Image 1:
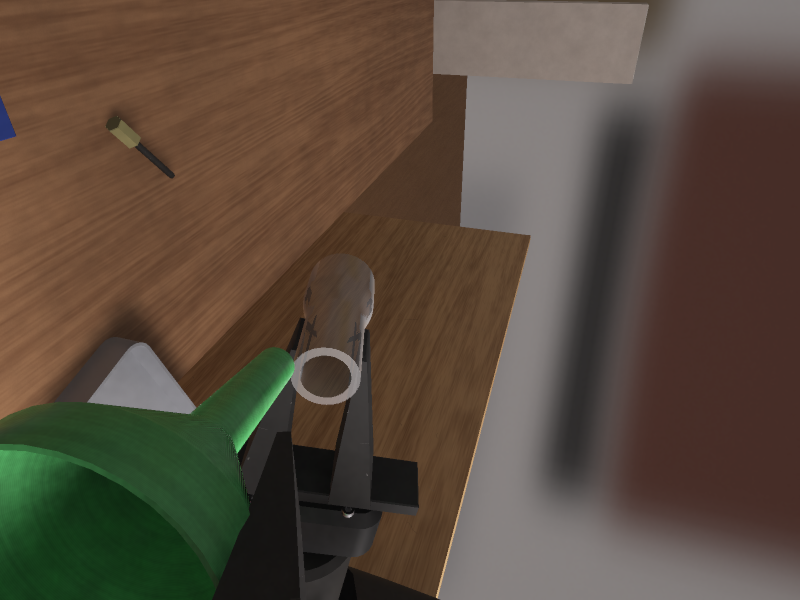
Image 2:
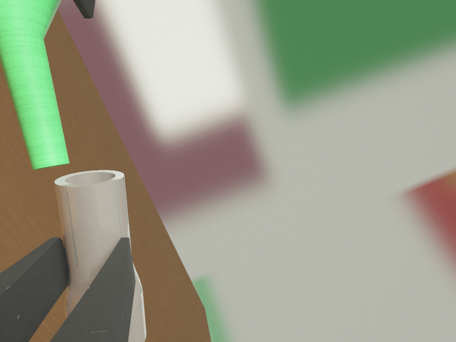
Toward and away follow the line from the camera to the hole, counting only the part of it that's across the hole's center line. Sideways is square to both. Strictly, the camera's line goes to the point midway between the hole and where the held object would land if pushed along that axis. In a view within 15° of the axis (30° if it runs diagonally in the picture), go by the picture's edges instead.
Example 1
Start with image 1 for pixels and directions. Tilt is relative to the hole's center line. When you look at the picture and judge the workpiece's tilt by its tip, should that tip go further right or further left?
The tip should go further left.
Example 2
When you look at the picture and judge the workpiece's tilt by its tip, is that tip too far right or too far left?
The tip is too far right.
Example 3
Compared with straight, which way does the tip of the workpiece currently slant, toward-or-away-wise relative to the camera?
Away from the camera
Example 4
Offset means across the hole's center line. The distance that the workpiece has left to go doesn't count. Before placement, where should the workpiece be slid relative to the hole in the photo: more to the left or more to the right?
It should be slid more to the right.
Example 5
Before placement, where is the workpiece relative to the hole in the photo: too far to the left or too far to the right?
It's too far to the left.
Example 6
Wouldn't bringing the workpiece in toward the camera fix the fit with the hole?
No
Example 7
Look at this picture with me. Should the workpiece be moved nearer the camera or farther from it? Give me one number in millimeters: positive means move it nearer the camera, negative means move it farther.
-2 mm
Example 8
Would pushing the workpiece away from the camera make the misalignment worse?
No
